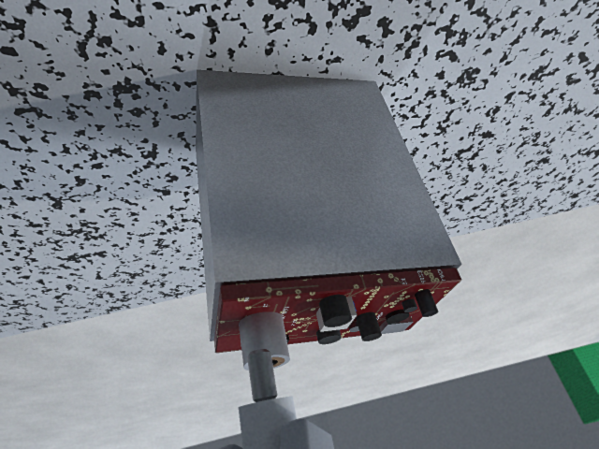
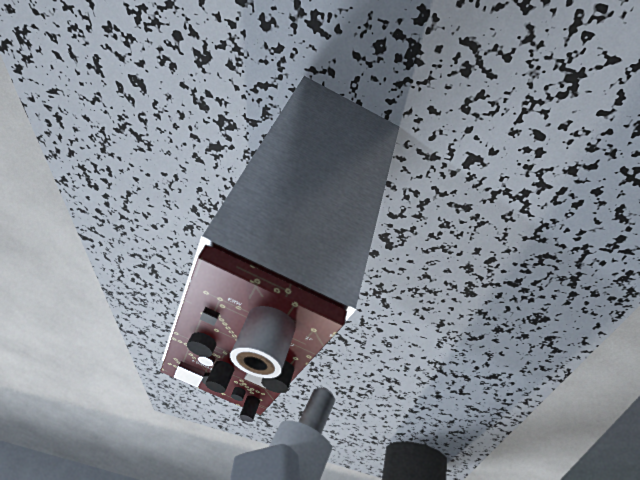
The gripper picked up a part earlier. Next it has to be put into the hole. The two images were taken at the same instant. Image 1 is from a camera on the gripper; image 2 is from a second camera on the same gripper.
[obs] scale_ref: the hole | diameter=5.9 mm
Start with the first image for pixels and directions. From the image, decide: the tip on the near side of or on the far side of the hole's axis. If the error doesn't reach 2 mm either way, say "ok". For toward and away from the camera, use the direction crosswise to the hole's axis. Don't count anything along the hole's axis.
Near side
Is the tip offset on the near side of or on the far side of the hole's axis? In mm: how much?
Near side, 17.4 mm
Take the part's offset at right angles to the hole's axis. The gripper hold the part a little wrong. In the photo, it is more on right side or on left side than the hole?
Left side
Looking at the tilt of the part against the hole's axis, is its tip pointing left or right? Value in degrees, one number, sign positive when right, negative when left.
0
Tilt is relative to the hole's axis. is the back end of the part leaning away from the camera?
yes
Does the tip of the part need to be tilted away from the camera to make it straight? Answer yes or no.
yes
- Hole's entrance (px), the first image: (267, 363)
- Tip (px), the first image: (258, 350)
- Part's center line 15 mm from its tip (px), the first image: (268, 421)
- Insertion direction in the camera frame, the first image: [-0.19, -0.81, 0.56]
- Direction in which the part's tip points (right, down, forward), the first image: [-0.19, -0.89, 0.42]
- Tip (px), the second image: (325, 392)
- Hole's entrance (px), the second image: (255, 363)
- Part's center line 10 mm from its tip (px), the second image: (307, 433)
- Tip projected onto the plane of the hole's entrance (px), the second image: (327, 385)
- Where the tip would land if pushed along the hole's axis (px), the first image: (257, 342)
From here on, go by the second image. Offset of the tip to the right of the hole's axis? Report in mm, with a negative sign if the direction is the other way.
17.4
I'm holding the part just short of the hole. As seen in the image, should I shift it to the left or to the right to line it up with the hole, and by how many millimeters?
To the left, 17.4 mm
